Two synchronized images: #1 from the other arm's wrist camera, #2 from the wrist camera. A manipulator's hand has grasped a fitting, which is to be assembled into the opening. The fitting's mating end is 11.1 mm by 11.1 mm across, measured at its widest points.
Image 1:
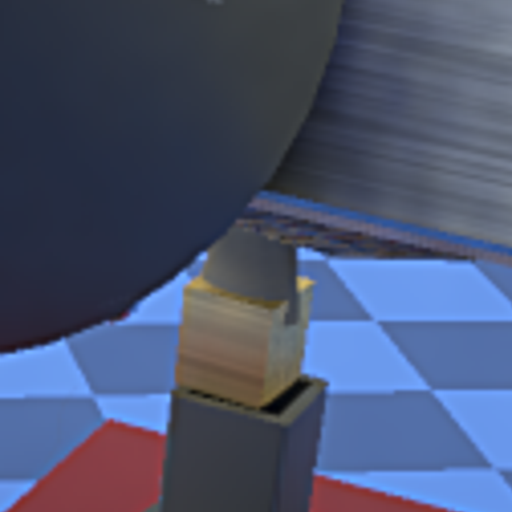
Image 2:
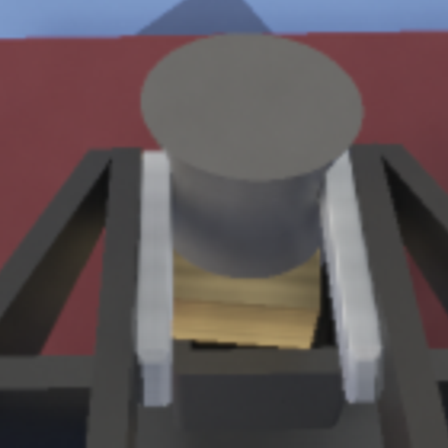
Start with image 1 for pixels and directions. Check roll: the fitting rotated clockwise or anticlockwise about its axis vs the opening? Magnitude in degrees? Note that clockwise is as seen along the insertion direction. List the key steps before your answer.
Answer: Across its tip, its midline runs from (197, 369) to (278, 394)
Matched to the opening, that would run from (195, 371) to (280, 392)
So it's rolled about 5° clockwise
So: clockwise, 5°
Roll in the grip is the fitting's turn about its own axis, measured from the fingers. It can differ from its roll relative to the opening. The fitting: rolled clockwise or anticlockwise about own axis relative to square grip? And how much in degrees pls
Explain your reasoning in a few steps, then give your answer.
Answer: Across its tip, its midline runs from (197, 369) to (278, 394)
Square in the fingers, that would run from (195, 371) to (280, 392)
So it's rolled about 5° clockwise
So: clockwise, 5°
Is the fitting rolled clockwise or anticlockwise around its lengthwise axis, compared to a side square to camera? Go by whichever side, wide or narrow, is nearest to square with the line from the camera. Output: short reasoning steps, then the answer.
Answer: Across its tip, its midline runs from (197, 369) to (278, 394)
Square to the camera, that would run from (192, 376) to (283, 387)
So it's rolled about 23° clockwise
So: clockwise
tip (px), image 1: (237, 381)
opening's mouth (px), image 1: (250, 387)
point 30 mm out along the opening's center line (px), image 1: (283, 135)
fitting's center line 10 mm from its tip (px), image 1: (247, 301)
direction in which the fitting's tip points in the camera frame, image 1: [-0.08, 0.85, 0.52]
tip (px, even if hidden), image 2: (239, 267)
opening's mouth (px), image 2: (260, 270)
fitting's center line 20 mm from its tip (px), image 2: (245, 183)
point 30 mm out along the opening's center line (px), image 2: (277, 127)
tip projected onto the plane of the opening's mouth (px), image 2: (239, 268)
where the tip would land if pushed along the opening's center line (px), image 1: (237, 383)
